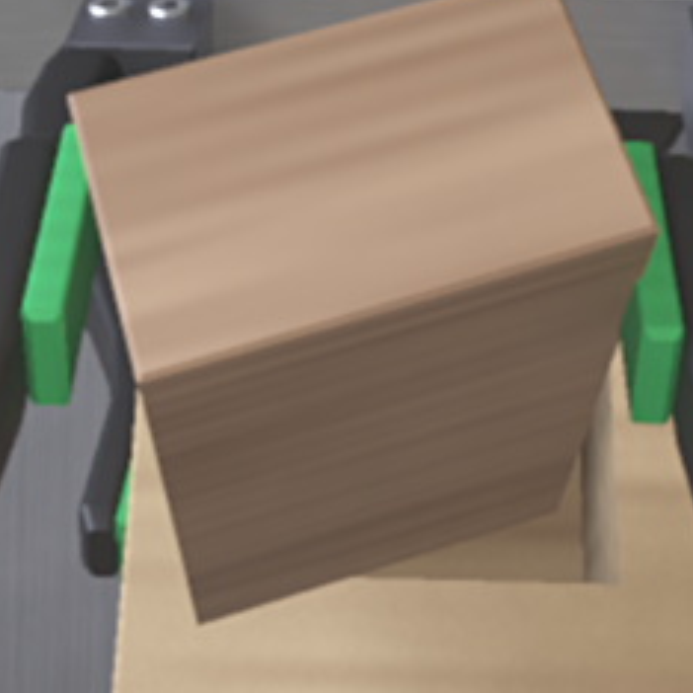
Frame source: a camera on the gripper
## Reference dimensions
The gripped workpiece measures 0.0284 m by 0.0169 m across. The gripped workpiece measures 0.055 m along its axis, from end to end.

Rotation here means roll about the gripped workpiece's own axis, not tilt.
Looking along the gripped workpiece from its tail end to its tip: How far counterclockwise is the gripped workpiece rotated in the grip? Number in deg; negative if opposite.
19
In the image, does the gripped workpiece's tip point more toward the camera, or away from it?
away
